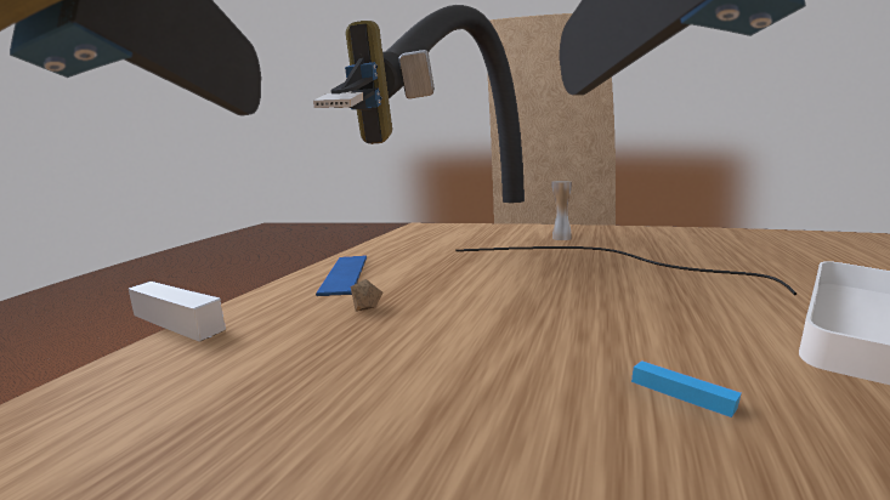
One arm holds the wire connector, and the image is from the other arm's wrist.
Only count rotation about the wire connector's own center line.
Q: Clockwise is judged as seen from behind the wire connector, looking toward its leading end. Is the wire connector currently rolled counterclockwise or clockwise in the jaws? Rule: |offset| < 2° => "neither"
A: counterclockwise
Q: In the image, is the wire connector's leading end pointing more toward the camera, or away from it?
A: toward
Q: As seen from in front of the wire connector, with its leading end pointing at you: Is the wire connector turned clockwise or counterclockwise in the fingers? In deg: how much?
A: clockwise, 5°
